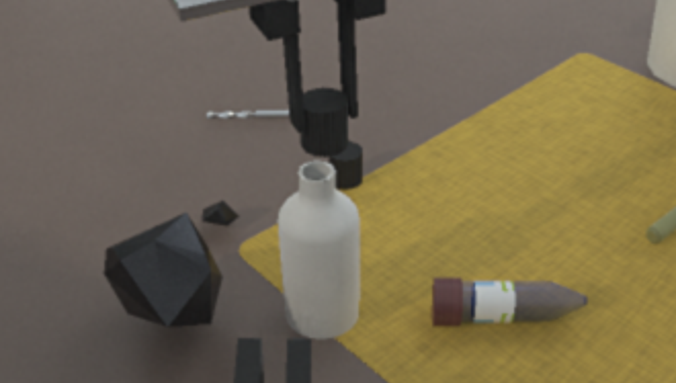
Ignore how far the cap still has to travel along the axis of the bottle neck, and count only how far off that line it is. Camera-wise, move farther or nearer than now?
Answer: Nearer
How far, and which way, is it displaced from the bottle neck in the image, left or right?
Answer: 4.0 mm right
